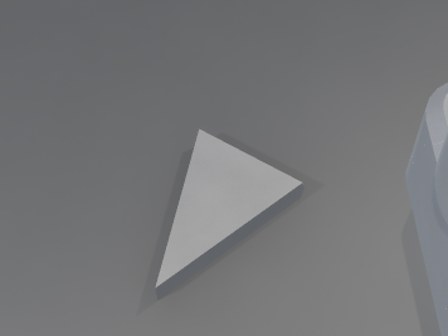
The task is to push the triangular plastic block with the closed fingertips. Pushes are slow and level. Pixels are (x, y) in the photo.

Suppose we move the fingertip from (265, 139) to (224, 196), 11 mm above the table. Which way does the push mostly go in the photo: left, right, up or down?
down

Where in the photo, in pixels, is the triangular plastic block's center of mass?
(220, 204)

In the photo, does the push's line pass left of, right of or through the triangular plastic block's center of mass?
Through it

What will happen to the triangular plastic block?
It slides along with almost no turn.
